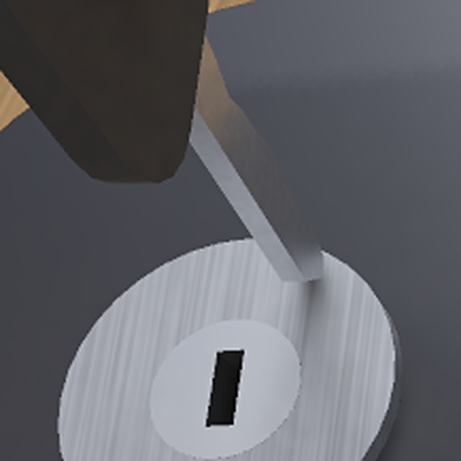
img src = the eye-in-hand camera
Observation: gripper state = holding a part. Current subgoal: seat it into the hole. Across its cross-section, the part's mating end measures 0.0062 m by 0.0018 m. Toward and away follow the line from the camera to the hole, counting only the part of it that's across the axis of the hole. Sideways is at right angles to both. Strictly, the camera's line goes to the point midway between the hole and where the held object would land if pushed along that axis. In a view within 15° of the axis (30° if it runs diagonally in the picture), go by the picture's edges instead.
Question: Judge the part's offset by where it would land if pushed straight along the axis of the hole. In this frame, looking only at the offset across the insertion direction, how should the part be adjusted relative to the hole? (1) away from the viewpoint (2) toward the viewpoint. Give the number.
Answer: 2
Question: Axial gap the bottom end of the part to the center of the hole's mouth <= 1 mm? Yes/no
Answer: Yes
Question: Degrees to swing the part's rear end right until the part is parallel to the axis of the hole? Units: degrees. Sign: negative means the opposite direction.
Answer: -3
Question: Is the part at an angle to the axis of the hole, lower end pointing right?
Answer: No
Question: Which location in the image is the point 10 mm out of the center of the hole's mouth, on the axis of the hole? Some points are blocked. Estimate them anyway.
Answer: (154, 316)
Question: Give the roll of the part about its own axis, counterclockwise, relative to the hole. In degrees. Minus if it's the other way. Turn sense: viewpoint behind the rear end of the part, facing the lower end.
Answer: 0
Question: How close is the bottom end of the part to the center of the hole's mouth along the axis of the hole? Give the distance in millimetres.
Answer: 0 mm
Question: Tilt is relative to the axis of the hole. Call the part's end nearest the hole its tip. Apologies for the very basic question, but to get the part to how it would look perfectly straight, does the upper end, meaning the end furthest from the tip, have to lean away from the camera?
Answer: Yes
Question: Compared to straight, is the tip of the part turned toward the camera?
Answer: No
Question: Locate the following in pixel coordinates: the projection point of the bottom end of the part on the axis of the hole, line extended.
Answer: (223, 386)
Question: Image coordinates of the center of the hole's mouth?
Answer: (225, 388)
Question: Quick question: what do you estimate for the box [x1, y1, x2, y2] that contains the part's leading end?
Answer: [298, 257, 324, 277]
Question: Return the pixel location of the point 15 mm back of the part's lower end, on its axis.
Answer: (237, 147)
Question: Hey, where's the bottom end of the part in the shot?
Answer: (311, 267)
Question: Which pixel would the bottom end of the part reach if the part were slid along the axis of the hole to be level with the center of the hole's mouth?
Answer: (313, 269)
